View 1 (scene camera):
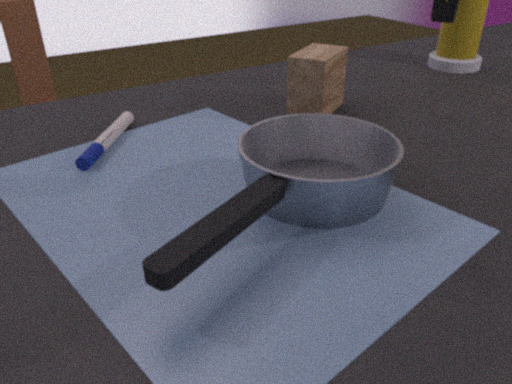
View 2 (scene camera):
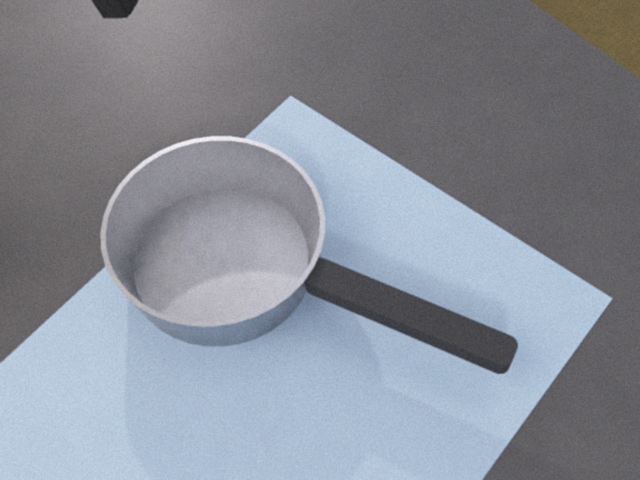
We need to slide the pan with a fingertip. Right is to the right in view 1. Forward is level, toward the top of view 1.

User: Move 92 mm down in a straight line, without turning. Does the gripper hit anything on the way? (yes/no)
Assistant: no
